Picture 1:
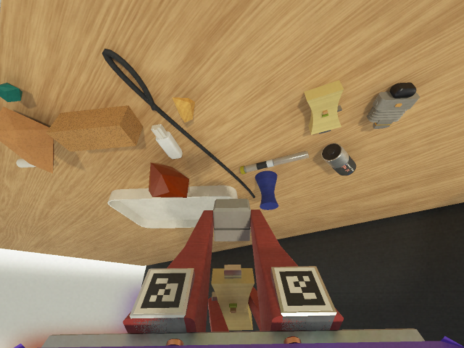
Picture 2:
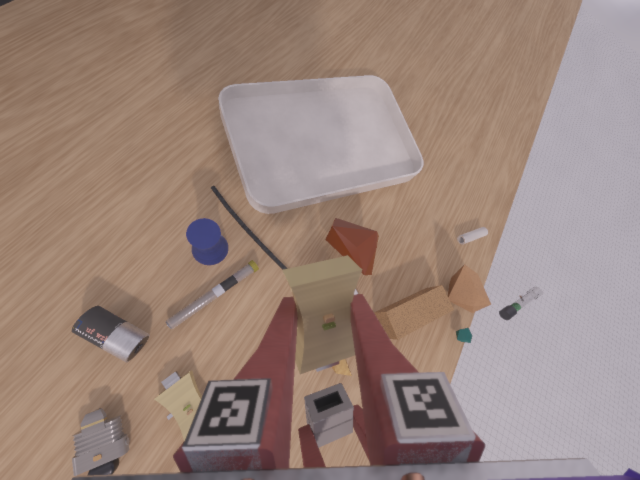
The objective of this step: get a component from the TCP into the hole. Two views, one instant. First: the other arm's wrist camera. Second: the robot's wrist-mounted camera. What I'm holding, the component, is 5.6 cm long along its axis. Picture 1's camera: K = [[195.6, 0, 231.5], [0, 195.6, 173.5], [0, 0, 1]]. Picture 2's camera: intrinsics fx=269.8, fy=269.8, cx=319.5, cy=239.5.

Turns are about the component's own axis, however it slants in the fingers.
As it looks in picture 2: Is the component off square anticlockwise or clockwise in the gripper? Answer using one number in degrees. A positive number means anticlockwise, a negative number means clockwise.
20
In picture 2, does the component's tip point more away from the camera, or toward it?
Away
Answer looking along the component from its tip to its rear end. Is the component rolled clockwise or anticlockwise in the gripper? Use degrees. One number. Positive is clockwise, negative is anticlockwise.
20
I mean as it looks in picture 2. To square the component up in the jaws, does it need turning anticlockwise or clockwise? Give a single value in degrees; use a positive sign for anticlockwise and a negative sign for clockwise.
-20
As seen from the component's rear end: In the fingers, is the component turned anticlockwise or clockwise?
Anticlockwise
